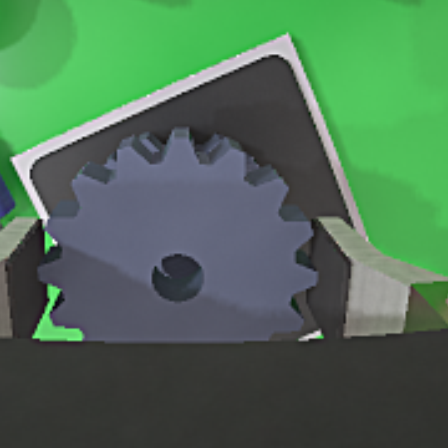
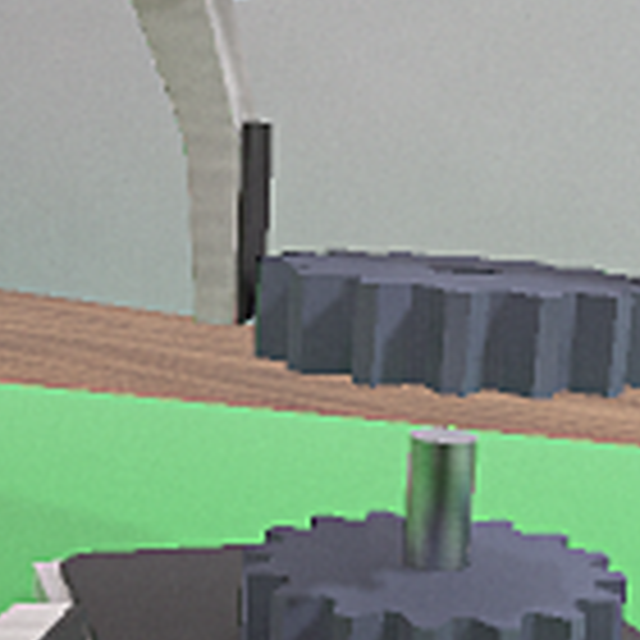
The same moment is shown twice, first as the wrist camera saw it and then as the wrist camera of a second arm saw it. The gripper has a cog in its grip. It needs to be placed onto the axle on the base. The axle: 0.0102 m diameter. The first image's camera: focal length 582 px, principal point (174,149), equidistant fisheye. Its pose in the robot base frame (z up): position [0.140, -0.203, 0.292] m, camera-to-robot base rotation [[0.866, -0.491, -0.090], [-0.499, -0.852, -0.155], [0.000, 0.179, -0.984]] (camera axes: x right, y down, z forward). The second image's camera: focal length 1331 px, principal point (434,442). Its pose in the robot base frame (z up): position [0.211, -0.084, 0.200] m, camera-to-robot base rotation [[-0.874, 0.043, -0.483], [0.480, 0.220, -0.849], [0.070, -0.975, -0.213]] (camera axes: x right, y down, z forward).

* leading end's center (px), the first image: (177,256)
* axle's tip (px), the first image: (181,261)
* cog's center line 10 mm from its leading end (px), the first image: (177,273)
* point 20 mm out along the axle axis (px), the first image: (183,295)
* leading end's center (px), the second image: (457,359)
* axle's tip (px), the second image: (444,435)
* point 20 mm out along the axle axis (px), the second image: (454,299)
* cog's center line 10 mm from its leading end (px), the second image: (463,288)
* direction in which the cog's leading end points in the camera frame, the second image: [-0.07, 0.97, 0.21]
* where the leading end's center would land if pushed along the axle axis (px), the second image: (451,444)
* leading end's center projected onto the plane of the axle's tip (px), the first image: (177,238)
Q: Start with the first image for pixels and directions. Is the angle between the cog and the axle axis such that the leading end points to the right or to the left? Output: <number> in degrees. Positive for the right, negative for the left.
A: 0
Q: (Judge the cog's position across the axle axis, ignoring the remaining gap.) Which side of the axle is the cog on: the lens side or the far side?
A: the lens side
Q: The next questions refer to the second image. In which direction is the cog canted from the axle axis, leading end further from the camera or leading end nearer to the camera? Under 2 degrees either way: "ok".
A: ok
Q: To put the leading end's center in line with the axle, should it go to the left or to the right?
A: left
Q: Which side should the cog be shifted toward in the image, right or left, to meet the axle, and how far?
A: Left, 1 mm
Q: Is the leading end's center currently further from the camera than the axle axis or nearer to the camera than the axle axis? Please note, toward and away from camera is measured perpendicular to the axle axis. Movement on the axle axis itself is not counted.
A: nearer
